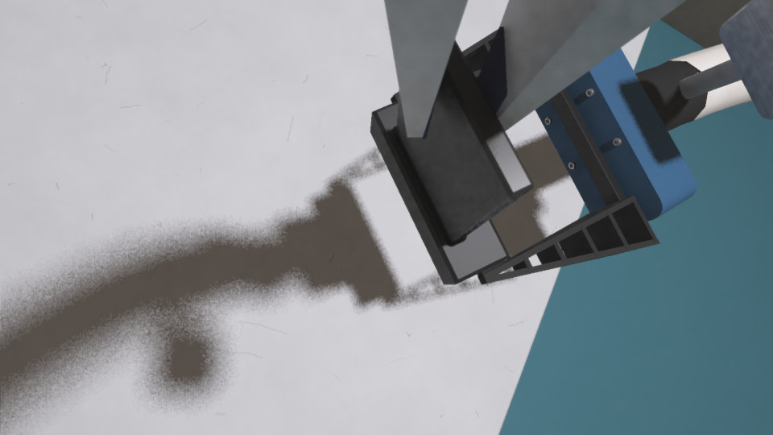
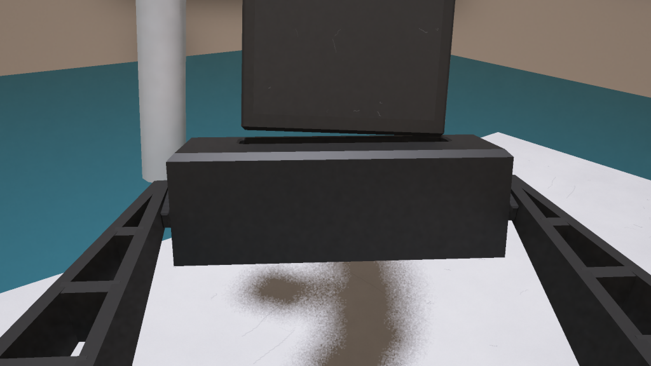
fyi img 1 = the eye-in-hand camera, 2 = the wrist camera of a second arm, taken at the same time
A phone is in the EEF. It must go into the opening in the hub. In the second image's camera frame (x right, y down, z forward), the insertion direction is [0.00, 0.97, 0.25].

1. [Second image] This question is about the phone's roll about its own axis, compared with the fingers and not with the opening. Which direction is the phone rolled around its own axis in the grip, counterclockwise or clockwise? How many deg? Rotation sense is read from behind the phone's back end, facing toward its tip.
counterclockwise, 25°
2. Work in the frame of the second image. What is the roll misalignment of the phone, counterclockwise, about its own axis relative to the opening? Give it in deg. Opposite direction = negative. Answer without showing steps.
0
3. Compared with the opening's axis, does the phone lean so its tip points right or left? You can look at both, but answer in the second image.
left
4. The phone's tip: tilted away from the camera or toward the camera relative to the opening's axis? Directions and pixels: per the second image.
toward
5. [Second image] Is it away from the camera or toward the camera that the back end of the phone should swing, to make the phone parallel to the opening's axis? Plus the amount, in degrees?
toward, 3°
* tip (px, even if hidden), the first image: [429, 183]
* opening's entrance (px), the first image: [428, 183]
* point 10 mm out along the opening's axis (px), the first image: [432, 178]
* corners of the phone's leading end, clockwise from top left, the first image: [398, 132], [407, 128], [462, 236], [452, 240]
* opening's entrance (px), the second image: [344, 139]
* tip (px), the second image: [342, 132]
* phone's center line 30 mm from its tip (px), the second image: [347, 31]
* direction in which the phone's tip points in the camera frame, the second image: [-0.04, 0.98, 0.19]
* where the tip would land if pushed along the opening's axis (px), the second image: [342, 139]
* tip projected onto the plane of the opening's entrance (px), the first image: [429, 184]
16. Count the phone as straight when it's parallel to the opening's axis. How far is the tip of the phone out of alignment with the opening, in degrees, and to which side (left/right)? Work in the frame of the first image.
4 degrees, right
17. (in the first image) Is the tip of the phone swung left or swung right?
It's swung right.
